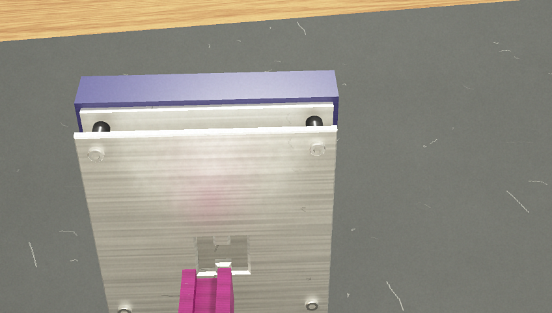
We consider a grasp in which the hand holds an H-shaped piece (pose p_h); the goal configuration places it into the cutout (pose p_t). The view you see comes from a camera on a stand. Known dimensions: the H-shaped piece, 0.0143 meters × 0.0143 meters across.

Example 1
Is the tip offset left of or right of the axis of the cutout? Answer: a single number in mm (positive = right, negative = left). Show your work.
Tip at [208, 285], cutout at [222, 255]
Gap along the axis ≈ 12.4 mm
Pushed straight in, it lands at [209, 255]
Its miss has a component of 12.7 px left
Scale that way ≈ 3.22 px/mm
Offset = 12.7 / 3.22 = 3.9 mm
Final answer: -3.9
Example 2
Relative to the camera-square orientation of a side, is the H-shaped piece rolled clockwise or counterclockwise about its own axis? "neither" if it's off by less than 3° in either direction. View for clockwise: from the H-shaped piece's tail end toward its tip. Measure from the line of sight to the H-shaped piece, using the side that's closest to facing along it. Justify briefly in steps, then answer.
Across its tip, its midline runs from [184, 286] to [232, 284]
Square to the camera, that would run from [184, 284] to [232, 286]
So it's rolled about 7° counterclockwise
Final answer: counterclockwise
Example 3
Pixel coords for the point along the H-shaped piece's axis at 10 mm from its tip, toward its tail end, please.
[207, 311]
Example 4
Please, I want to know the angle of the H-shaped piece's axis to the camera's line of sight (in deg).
46°
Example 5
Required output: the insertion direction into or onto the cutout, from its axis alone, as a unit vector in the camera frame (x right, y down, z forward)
[-0.04, -0.63, 0.78]
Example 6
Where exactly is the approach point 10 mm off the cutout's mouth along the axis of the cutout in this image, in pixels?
[222, 279]
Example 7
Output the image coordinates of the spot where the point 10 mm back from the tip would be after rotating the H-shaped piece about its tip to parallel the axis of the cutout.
[207, 311]
